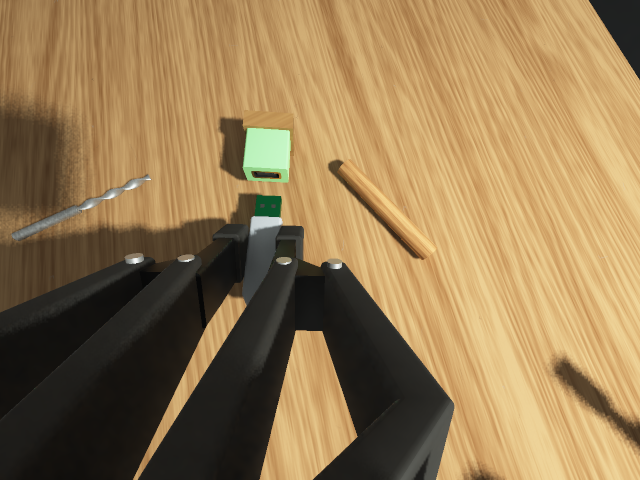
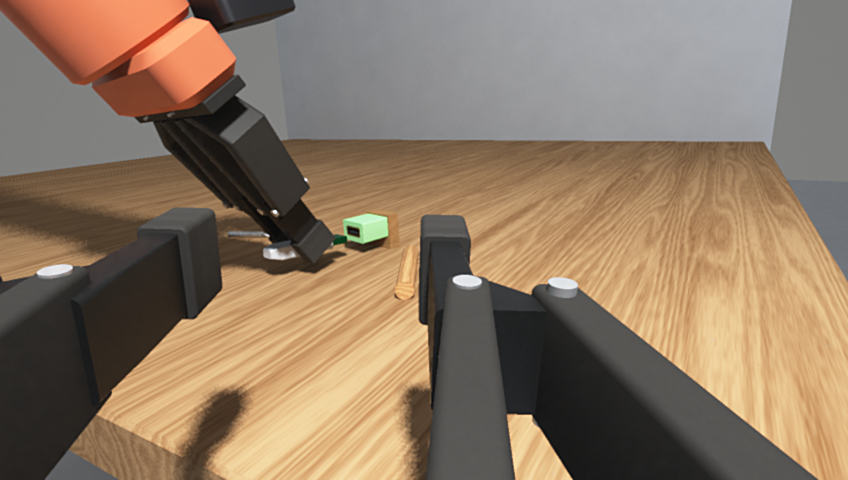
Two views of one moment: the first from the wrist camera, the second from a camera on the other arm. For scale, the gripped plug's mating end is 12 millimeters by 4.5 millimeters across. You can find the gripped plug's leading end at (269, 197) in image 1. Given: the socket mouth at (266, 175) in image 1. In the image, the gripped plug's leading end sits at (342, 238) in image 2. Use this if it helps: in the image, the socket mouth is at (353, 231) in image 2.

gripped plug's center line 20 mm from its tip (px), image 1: (265, 235)
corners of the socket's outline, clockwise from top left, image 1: (253, 172), (278, 173), (279, 178), (255, 176)
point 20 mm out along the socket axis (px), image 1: (263, 212)
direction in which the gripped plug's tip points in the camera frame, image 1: [0.03, -0.95, 0.31]
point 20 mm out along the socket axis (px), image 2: (328, 238)
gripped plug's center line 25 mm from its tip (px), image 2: (309, 245)
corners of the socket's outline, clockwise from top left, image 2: (347, 226), (358, 229), (359, 236), (348, 233)
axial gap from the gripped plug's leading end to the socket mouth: 11.1 mm
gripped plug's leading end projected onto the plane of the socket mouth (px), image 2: (355, 234)
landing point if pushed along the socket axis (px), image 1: (271, 177)

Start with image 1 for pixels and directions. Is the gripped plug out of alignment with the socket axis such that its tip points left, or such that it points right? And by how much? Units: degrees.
1° right

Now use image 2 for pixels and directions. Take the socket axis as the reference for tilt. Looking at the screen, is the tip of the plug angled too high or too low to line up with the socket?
Too low

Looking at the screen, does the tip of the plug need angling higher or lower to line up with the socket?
Higher
